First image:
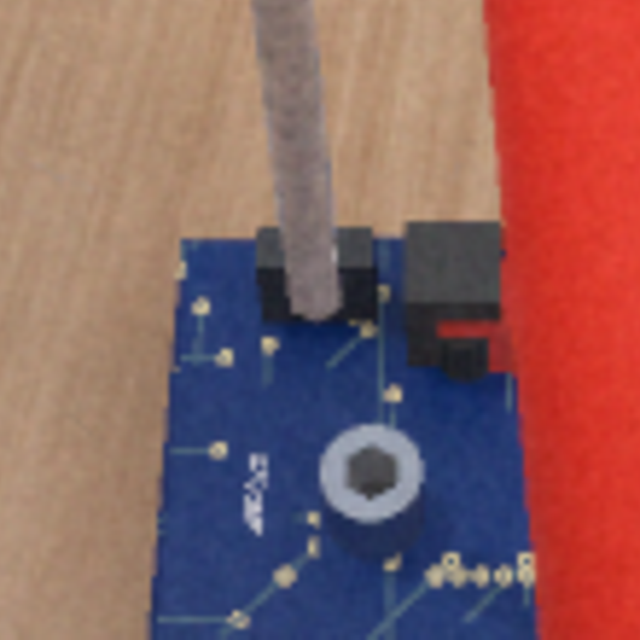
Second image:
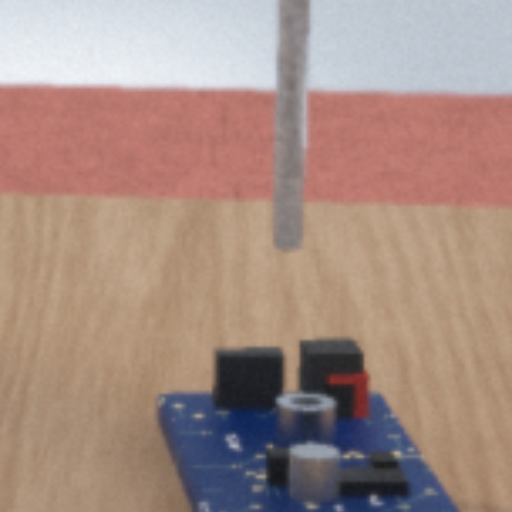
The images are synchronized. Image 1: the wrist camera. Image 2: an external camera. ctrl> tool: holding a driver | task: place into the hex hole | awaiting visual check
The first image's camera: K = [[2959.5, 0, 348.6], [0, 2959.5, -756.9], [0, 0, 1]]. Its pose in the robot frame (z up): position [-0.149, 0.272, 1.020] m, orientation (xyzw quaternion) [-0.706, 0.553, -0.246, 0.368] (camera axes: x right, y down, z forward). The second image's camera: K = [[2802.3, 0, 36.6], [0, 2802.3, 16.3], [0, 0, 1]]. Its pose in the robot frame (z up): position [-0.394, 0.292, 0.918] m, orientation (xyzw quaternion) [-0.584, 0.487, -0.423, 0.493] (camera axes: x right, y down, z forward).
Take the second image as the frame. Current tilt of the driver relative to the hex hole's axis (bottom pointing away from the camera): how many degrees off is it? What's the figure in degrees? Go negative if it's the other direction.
0

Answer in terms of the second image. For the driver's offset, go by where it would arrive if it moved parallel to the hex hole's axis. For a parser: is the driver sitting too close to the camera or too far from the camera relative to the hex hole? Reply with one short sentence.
It is too far from the camera.

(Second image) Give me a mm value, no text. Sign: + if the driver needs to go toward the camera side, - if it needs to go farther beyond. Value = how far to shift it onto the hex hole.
1

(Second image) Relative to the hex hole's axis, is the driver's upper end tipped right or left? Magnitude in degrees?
0°

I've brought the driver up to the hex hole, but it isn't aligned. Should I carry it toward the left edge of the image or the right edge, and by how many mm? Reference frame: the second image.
The right edge, 3 mm

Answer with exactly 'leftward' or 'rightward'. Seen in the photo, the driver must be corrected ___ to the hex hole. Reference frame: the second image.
rightward
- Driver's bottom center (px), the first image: (315, 298)
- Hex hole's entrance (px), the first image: (371, 471)
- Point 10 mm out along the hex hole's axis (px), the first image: (363, 398)
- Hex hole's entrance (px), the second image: (306, 401)
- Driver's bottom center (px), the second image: (286, 247)
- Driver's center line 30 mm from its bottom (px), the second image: (293, 22)
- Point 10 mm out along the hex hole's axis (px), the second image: (308, 328)
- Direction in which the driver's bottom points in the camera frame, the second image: [-0.01, 0.99, 0.15]
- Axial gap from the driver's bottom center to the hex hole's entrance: 0.020 m
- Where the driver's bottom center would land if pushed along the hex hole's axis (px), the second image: (282, 398)
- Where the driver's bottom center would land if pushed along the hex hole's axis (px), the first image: (334, 453)

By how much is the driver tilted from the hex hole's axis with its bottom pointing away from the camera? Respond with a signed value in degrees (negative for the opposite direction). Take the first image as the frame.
0
